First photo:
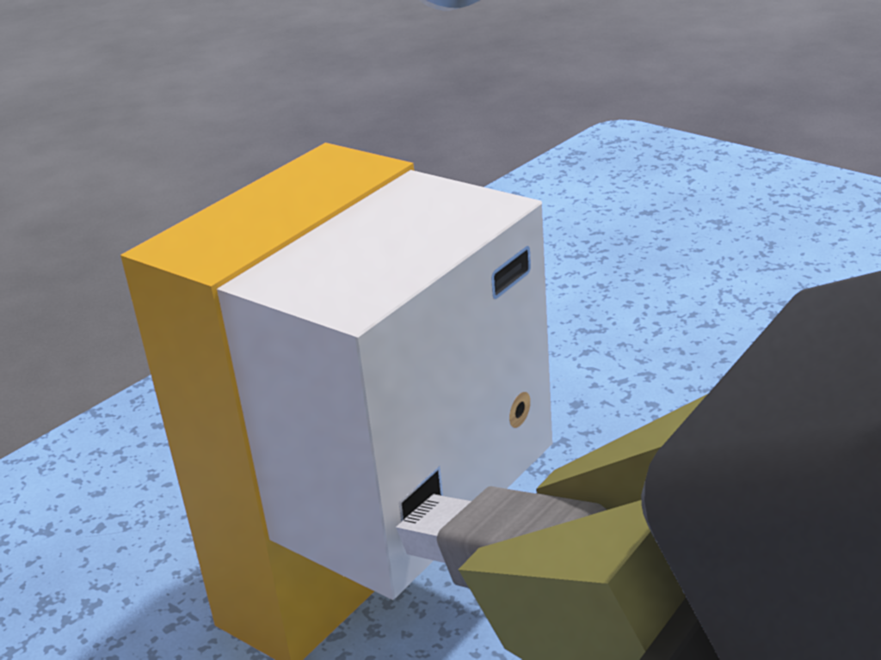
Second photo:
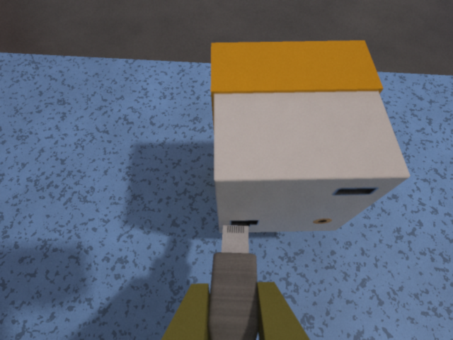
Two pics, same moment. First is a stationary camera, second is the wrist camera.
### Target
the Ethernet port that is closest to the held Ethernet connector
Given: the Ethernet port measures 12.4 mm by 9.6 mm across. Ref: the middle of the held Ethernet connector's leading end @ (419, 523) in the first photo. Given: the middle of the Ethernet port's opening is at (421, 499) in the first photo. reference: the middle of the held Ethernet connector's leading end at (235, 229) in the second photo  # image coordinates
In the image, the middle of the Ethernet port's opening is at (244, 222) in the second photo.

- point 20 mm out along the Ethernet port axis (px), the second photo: (246, 268)
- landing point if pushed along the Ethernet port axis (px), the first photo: (410, 519)
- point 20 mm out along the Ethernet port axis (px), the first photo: (502, 534)
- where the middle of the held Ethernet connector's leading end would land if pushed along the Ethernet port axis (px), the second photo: (235, 224)

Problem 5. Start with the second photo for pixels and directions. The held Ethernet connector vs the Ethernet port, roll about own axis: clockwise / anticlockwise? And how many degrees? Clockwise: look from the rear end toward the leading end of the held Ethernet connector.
anticlockwise, 1.3°
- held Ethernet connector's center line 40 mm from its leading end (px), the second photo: (233, 324)

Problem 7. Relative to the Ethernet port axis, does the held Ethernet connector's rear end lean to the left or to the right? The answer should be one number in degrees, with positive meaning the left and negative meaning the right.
2.9

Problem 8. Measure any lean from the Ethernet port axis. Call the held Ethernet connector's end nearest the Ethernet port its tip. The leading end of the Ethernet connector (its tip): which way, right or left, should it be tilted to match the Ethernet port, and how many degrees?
Left, 2.9°
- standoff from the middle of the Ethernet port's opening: 2 mm

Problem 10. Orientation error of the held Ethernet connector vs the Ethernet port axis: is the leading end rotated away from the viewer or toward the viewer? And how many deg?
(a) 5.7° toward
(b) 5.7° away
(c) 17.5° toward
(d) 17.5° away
d

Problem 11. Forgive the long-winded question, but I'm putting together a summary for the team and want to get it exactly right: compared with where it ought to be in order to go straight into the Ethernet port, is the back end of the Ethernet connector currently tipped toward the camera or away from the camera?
Toward

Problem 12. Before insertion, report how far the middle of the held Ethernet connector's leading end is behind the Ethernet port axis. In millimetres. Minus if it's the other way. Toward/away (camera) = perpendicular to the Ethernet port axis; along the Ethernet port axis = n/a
2

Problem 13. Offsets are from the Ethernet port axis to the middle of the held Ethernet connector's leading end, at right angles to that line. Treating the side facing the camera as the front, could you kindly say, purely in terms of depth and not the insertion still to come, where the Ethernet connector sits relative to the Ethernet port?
Behind it
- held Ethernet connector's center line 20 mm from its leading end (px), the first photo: (491, 538)

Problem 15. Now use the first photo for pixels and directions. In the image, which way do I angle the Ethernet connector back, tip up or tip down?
Tip up

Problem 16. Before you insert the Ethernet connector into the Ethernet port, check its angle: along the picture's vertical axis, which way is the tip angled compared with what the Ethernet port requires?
Down

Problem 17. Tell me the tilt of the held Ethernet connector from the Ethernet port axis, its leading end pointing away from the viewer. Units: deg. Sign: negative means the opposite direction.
15.7
